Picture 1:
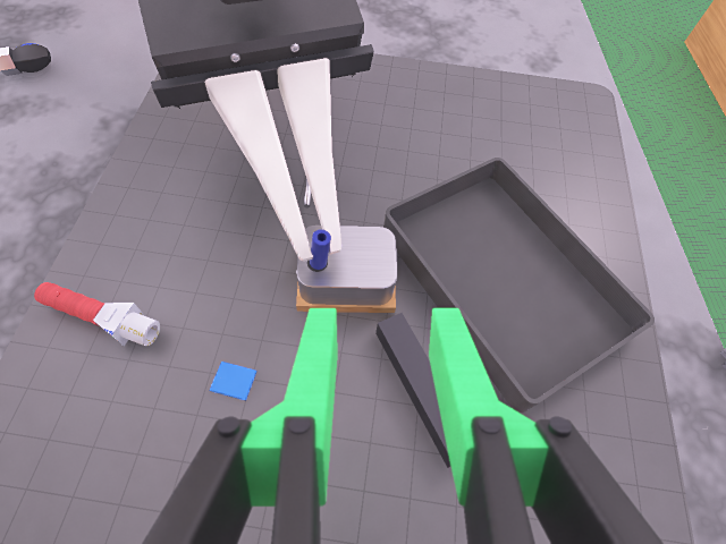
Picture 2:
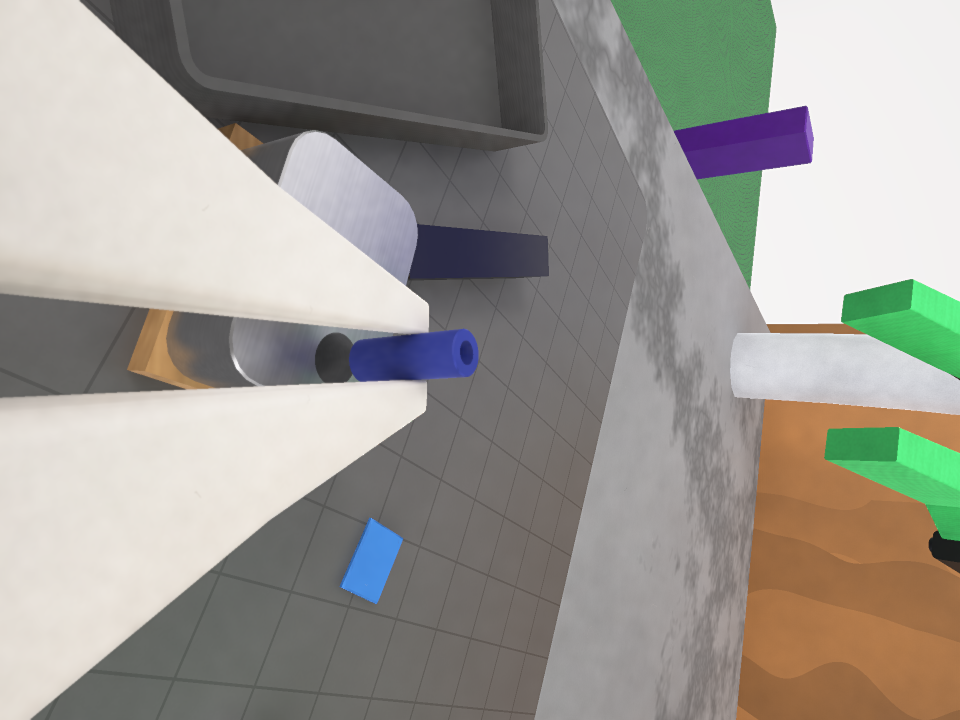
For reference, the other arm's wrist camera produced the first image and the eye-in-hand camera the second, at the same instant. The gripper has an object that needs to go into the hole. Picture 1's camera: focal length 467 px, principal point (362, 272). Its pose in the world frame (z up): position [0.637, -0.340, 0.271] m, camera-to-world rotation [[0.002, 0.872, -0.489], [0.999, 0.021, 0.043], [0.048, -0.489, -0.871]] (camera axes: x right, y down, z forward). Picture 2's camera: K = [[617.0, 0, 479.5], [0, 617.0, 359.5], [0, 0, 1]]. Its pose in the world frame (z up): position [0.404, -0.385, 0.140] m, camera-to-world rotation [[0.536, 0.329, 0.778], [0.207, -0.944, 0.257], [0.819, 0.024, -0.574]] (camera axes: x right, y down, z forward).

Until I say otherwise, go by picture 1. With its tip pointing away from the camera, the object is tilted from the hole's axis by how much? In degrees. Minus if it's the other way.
3
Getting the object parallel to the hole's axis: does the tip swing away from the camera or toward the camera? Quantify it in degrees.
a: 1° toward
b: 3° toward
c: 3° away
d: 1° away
b
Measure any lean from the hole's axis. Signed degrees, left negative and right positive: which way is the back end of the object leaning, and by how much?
+6°
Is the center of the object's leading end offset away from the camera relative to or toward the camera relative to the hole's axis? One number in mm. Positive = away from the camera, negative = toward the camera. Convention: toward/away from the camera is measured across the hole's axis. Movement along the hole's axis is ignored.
-3.0
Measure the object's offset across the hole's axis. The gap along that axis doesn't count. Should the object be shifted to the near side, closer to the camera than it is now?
No
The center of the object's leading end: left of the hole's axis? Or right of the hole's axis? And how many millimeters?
Right, 0.5 mm
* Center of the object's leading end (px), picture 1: (318, 261)
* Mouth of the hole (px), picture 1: (317, 262)
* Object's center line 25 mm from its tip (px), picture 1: (321, 239)
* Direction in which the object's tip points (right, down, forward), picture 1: [-0.15, 0.45, 0.88]
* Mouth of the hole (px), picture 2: (336, 359)
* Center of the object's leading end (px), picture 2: (364, 361)
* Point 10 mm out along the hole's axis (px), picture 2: (367, 360)
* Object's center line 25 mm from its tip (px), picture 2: (455, 353)
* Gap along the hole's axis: 6.0 mm
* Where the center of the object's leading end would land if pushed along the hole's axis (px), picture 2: (346, 360)
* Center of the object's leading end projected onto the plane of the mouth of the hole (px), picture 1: (318, 267)
